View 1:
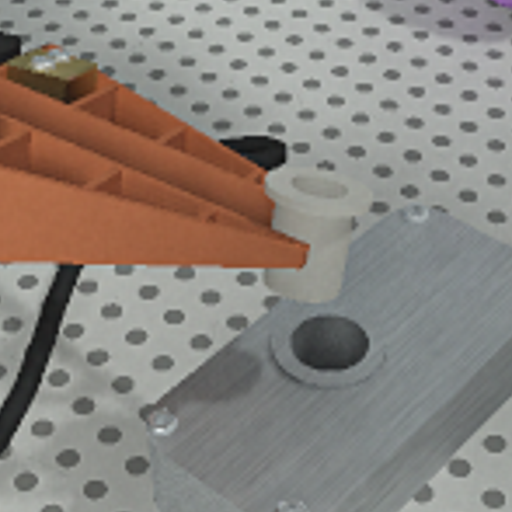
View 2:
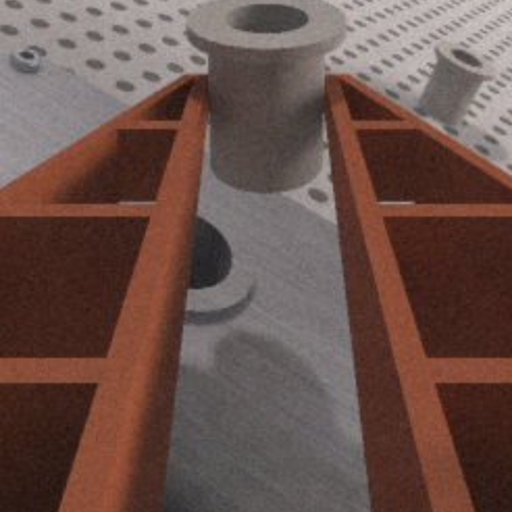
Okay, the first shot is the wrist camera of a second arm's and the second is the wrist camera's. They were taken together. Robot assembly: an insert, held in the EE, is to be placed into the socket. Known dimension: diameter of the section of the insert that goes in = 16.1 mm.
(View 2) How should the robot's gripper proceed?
Tilt the insert's back end 21° right, pivoting on its lower end. Move the insert 6.9 mm left and 3.4 mm to the far side. Then slide it straight in.
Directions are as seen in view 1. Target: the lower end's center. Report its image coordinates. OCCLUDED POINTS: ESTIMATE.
(301, 284)
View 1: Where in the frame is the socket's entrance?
(329, 342)
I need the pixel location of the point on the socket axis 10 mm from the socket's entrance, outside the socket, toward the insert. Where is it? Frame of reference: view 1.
(330, 309)
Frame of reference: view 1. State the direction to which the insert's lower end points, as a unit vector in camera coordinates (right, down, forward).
[-0.15, 0.90, 0.40]
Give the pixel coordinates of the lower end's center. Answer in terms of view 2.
(266, 161)
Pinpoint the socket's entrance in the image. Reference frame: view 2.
(180, 245)
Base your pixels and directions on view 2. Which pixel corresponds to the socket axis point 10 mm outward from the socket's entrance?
(202, 192)
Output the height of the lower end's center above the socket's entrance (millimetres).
21.3 mm
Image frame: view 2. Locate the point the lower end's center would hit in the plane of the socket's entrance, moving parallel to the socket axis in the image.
(215, 278)
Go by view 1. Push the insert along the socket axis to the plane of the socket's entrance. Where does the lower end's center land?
(300, 356)
